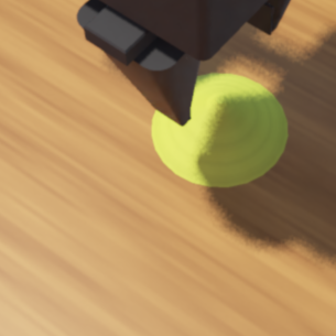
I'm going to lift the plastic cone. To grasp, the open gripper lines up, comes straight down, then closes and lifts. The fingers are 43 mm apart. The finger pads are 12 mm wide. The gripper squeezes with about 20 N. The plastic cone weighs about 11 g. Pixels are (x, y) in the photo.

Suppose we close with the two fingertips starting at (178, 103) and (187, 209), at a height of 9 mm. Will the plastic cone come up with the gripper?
No
